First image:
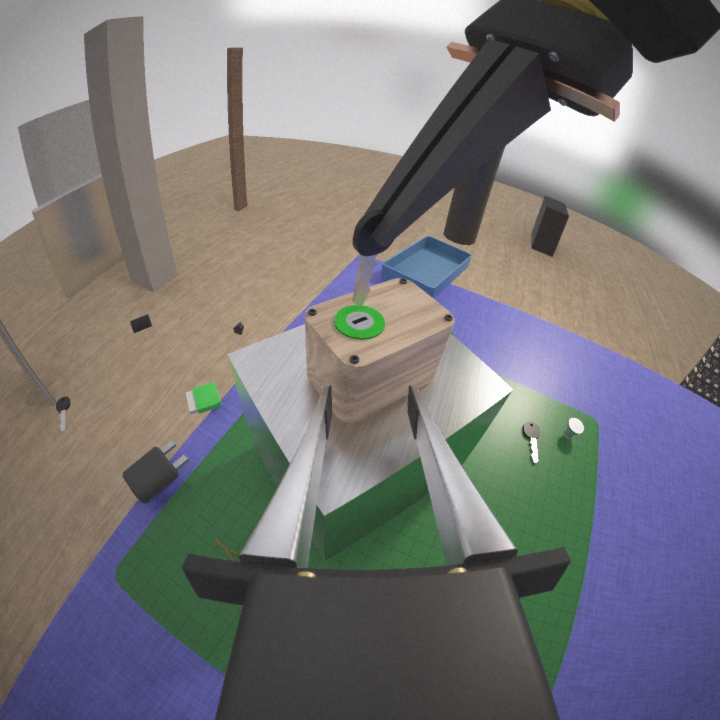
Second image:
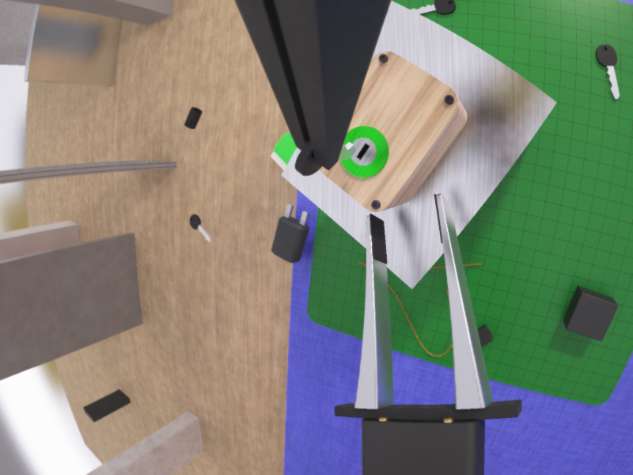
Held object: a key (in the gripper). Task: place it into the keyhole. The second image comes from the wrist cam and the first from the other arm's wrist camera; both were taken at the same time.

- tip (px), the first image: (359, 304)
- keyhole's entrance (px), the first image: (359, 320)
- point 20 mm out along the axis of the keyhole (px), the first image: (363, 289)
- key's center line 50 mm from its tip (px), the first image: (379, 217)
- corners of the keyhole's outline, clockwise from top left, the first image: (351, 321), (365, 316), (368, 319), (354, 324)
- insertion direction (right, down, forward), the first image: [-0.09, 0.68, 0.72]
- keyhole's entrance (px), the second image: (363, 151)
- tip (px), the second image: (352, 151)
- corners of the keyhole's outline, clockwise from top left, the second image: (365, 142), (369, 146), (360, 160), (356, 157)
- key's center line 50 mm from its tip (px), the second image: (309, 150)
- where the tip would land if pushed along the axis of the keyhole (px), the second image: (360, 152)
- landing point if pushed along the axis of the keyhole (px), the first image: (357, 319)
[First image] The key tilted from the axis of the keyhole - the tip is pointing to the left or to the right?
left
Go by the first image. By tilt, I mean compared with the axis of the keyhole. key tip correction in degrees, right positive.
5
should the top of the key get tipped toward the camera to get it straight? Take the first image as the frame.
no
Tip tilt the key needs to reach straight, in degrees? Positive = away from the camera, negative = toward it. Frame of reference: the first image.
-4°
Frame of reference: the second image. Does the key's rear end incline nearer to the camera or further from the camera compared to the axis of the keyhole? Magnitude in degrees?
nearer, 6°
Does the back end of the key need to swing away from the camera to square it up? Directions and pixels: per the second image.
Yes
